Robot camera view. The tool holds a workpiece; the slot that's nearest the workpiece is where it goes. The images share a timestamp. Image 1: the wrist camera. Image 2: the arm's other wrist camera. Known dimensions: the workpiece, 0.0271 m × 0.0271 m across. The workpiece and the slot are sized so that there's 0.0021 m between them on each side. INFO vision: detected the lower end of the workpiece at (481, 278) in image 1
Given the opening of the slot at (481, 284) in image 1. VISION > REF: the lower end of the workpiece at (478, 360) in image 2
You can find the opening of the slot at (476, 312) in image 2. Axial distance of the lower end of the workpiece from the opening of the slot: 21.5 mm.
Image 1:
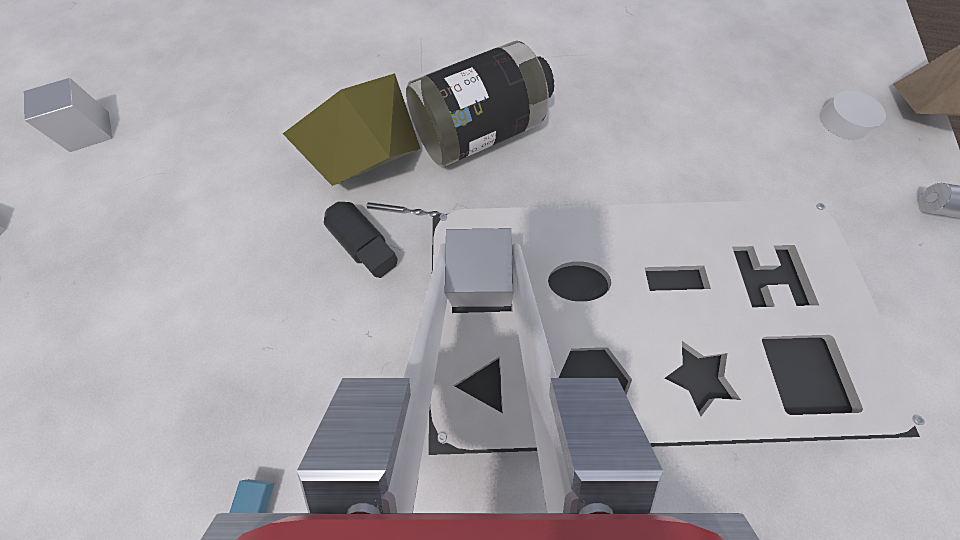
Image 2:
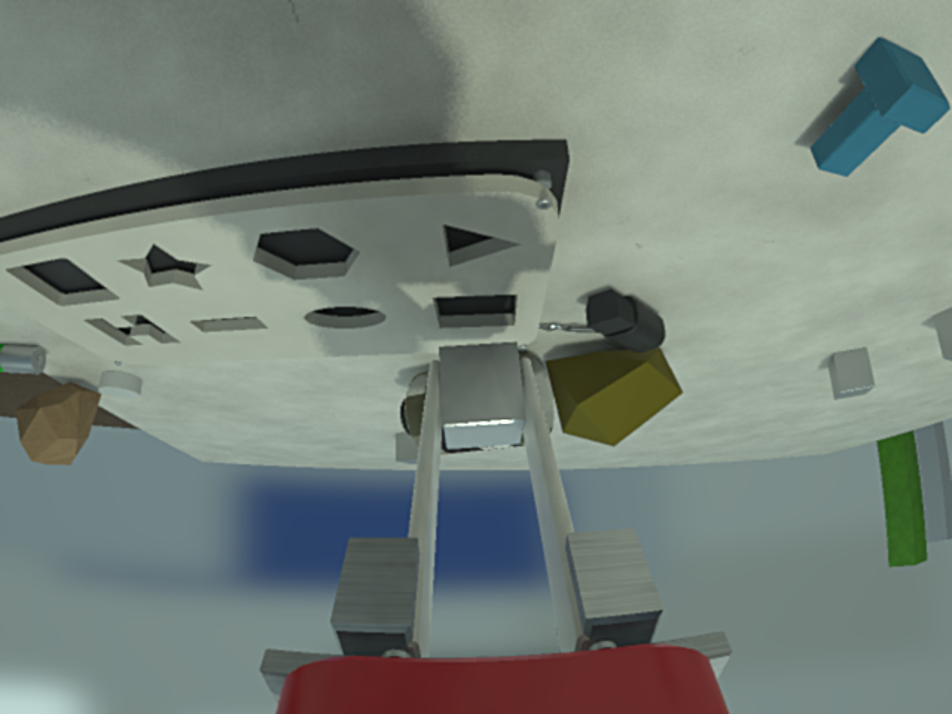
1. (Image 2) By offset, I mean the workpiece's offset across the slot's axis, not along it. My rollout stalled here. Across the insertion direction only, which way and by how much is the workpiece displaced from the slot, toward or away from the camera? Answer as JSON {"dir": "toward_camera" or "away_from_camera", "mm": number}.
{"dir": "toward_camera", "mm": 6}
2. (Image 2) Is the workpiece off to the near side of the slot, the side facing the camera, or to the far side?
near
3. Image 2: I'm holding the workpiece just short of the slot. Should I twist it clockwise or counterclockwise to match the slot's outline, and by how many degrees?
Counterclockwise, 2 degrees.
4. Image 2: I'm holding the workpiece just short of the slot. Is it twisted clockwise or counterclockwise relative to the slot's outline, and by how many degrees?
Clockwise, 2 degrees.
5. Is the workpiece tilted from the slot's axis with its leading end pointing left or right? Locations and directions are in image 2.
left
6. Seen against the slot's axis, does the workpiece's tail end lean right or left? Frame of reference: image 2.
right
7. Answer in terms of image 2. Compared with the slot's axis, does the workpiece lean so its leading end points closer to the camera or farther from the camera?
farther
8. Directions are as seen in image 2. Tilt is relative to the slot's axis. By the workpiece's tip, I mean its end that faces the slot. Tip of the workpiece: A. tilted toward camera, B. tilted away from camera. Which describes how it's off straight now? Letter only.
B
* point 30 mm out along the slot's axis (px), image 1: (481, 260)
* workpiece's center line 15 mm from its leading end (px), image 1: (480, 269)
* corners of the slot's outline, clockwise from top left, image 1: (451, 258), (508, 256), (512, 311), (452, 313)
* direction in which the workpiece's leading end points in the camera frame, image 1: [0.04, 0.28, 0.96]
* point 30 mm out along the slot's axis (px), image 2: (478, 386)
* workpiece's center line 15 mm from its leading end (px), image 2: (481, 398)
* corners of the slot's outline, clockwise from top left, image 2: (431, 297), (517, 294), (514, 325), (439, 328)
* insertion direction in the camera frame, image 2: [-0.03, -0.95, 0.31]
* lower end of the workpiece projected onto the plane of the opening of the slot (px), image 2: (476, 306)
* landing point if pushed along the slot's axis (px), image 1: (481, 294)
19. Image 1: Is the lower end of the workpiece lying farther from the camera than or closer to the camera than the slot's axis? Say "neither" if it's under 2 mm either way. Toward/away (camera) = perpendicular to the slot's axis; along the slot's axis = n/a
closer
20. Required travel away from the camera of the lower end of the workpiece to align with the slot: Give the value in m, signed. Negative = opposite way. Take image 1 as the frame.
0.006
